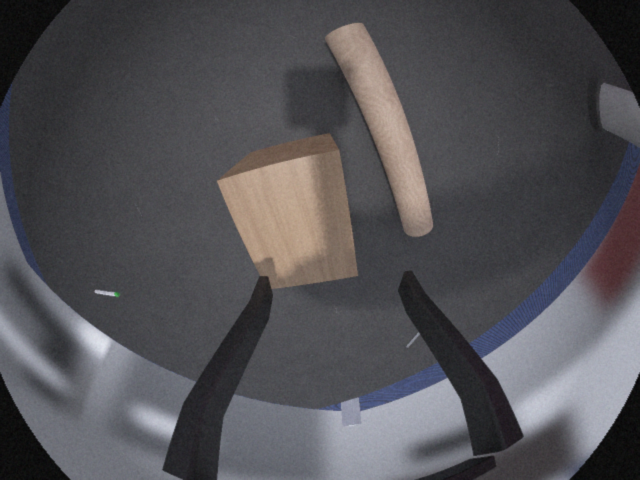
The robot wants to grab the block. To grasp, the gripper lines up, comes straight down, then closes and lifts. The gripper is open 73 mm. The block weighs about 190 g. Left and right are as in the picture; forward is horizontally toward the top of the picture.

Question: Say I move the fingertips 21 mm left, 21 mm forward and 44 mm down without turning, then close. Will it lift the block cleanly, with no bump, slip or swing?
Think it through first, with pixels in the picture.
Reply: Open fingertips: (246, 215) and (356, 211)
Their height above the table: 40 mm
Way in: clear.
The fingers overlap it by 26 mm from their tips.
Width at the pads: 64 mm
Once gripped, the pads press on it about 10° from head-on.
Weight: about 190 g
Center of mass: (298, 207), 2 mm horizontally from the middle of where it's gripped
The pads can hold that.
Answer: Yes

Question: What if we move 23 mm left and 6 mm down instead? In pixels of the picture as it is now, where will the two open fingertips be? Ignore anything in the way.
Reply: (234, 278) and (359, 276)

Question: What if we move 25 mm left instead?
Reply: (230, 285) and (359, 284)

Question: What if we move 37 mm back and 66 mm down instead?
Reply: (288, 260) and (369, 258)

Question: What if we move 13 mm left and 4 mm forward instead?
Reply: (247, 281) and (380, 278)

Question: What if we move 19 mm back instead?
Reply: (275, 307) and (393, 302)

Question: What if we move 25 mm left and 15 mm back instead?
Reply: (236, 302) and (355, 301)

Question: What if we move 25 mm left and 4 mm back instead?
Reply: (231, 289) and (357, 288)
